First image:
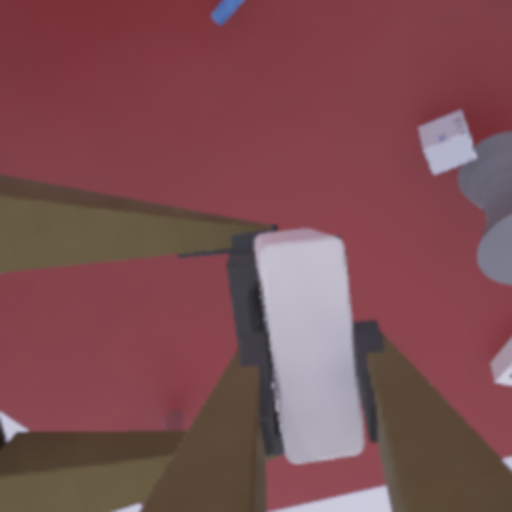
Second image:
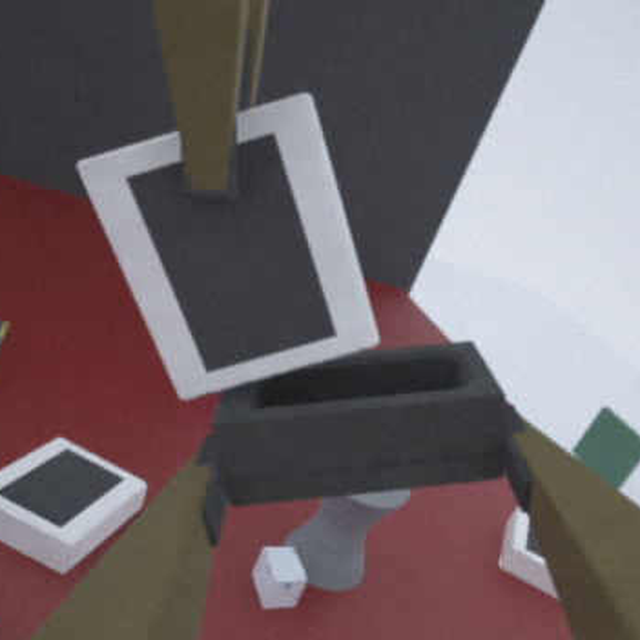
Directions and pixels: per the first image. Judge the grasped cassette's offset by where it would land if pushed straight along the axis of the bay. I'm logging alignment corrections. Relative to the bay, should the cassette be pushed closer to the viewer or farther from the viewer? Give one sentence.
It should be pushed farther from the viewer.
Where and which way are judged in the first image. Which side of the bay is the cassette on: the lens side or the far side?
the lens side
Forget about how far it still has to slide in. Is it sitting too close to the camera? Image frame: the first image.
Yes
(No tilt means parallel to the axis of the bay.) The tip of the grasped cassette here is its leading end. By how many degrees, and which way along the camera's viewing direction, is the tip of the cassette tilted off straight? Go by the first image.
11° away from the camera
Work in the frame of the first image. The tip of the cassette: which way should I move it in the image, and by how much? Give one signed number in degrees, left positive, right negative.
-4°
